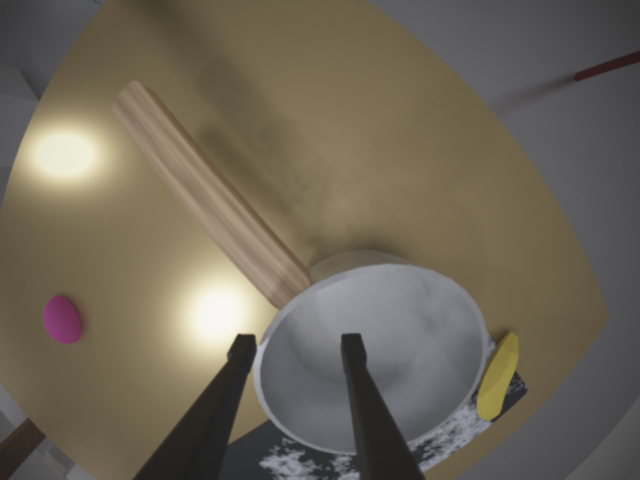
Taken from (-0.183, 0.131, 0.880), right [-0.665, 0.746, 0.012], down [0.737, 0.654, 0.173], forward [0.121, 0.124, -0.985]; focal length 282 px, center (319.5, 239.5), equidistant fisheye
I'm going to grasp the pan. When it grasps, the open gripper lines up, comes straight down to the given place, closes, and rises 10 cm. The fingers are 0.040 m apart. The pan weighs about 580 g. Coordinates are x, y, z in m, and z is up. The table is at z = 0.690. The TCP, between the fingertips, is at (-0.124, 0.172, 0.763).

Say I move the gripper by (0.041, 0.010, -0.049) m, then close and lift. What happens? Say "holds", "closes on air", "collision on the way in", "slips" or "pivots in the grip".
holds

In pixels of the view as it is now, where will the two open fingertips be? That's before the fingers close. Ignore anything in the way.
(247, 351) and (304, 353)

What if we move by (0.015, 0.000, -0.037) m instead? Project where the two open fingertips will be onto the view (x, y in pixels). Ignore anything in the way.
(254, 327) and (319, 327)

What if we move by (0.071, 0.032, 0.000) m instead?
(233, 437) and (297, 441)

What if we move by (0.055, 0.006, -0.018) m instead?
(219, 386) and (282, 390)
